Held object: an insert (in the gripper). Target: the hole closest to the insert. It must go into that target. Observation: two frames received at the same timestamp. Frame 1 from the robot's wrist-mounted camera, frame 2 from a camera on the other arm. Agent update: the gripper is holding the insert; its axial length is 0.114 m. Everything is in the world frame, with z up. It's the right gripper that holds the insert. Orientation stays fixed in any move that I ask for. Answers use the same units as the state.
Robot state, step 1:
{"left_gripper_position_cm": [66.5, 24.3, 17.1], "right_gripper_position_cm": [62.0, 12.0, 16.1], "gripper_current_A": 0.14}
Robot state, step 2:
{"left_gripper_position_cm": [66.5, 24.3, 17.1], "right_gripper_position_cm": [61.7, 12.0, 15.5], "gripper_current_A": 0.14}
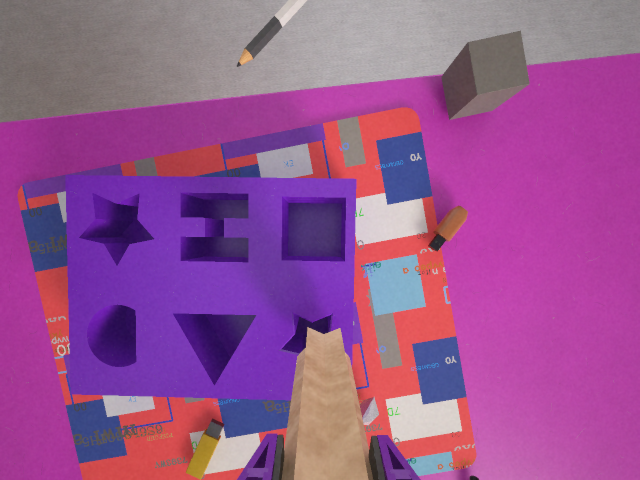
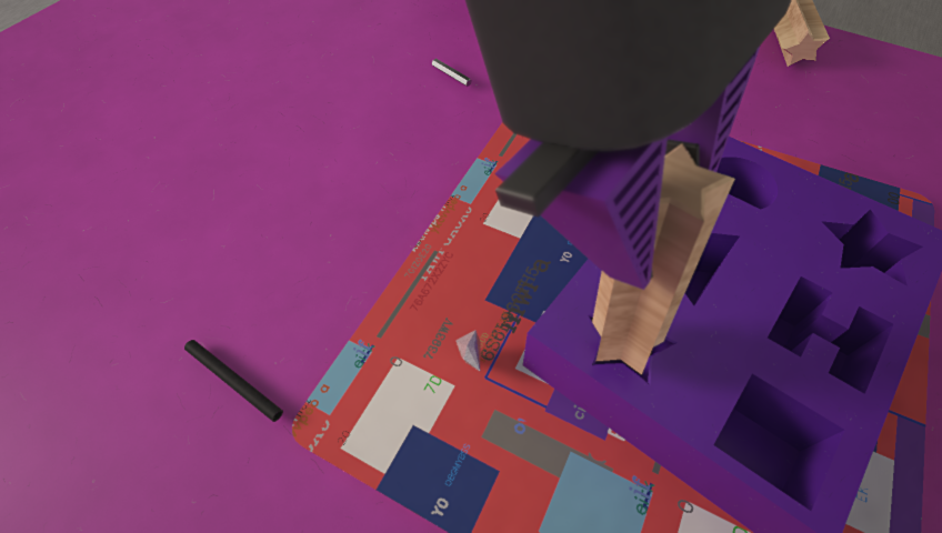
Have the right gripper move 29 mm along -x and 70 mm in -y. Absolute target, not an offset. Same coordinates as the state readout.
[58.8, 5.0, 15.5]

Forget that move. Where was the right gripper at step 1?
[62.0, 12.0, 16.1]

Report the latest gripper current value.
0.14 A
